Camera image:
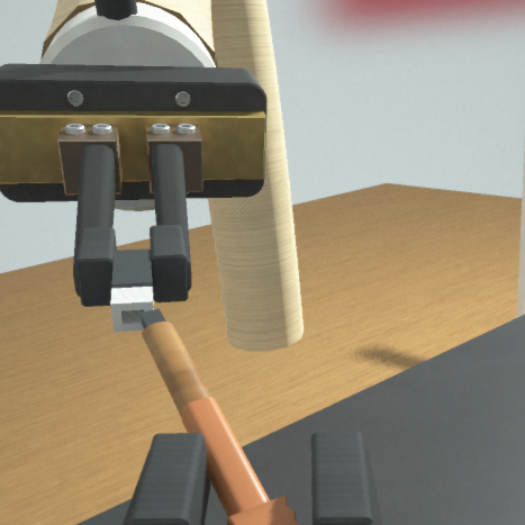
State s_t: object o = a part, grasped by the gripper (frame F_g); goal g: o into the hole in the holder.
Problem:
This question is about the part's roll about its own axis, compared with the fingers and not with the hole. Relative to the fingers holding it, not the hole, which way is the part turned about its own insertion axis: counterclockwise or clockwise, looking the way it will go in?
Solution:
Clockwise
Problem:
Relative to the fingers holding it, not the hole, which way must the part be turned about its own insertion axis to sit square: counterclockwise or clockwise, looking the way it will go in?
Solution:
Counterclockwise
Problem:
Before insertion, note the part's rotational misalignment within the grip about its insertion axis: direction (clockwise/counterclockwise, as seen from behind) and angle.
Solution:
Clockwise, 8°
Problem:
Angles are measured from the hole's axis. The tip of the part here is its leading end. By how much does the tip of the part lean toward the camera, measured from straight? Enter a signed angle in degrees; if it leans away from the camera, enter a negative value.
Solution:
6°
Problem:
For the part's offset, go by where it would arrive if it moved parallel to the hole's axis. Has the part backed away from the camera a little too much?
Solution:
No
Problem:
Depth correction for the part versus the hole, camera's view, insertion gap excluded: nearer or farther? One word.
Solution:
farther
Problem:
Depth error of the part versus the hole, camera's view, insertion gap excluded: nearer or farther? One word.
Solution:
nearer
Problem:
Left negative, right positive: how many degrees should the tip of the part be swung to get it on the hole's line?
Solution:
16°
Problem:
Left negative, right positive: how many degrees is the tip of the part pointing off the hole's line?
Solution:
-16°
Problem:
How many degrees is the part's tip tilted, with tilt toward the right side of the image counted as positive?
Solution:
-16°
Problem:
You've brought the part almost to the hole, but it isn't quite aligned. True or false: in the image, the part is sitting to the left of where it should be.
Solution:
False
